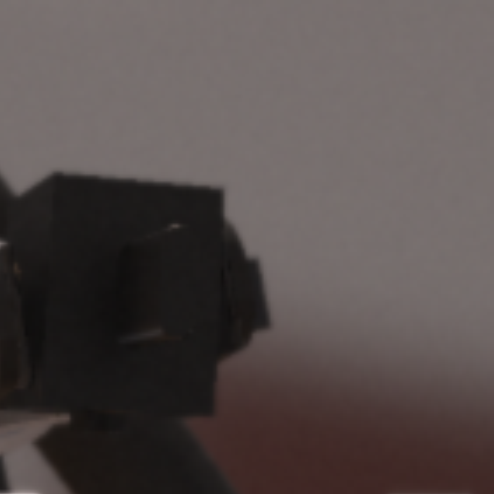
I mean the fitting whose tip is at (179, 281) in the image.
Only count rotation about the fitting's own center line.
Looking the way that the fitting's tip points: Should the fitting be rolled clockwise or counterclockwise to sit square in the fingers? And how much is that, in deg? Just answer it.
13.5 degrees clockwise
